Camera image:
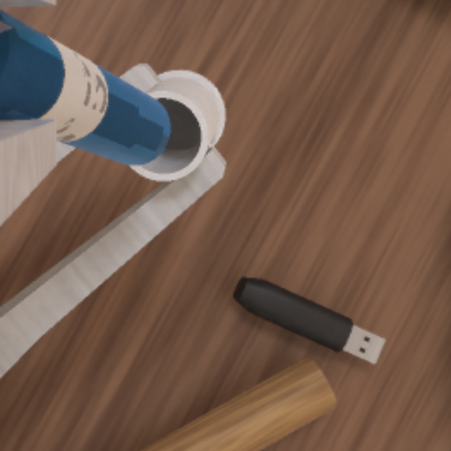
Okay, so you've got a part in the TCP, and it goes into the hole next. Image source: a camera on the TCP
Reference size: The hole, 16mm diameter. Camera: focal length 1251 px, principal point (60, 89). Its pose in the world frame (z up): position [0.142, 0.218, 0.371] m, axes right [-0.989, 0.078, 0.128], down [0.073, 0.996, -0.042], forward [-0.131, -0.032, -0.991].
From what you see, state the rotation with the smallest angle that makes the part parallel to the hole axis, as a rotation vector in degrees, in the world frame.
[-13, -7, 5]
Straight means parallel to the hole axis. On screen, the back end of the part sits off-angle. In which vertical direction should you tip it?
Down
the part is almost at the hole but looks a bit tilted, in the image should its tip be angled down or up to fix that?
its tip should be angled up.
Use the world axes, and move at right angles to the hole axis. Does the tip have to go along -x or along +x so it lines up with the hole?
-x
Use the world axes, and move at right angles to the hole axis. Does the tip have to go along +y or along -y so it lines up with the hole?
+y
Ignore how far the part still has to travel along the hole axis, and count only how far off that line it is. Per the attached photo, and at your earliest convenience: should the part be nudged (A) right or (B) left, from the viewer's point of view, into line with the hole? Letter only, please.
A
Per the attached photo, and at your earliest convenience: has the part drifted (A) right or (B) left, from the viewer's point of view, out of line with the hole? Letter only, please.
B
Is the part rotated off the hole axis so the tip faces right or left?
right
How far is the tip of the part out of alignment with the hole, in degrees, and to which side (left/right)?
8 degrees, right
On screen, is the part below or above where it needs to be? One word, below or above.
above
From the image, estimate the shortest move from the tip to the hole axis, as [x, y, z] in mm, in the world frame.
[-1.7, 4.9, 0.0]
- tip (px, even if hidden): (136, 129)
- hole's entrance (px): (163, 136)
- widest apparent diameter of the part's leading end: 65 px
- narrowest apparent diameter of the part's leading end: 62 px
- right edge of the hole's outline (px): (201, 137)
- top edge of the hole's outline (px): (163, 98)
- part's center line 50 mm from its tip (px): (49, 90)
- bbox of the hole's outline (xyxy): [125, 98, 201, 174]
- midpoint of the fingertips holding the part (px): (15, 63)
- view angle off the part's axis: 16 degrees
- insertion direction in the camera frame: [0.18, -0.08, 0.98]
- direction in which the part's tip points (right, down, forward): [0.31, 0.15, 0.94]
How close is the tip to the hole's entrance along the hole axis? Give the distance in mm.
Hard to tell when looking along the axis: probably 9 to 36 mm. A look from the side would help.
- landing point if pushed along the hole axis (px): (153, 113)
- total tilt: 16 degrees
